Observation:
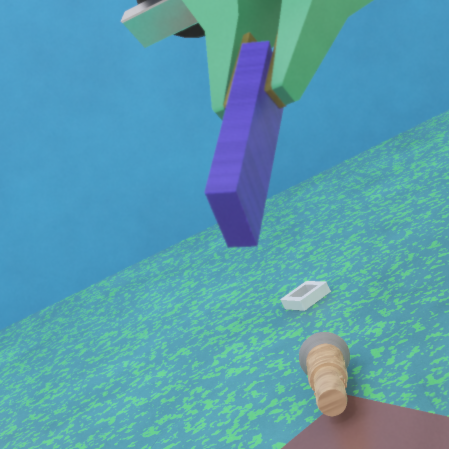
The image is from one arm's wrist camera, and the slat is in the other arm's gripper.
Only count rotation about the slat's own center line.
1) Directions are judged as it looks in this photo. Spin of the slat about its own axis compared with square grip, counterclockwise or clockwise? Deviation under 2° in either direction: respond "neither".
clockwise
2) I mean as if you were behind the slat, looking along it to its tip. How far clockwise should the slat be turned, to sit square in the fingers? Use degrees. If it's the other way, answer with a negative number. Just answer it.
21
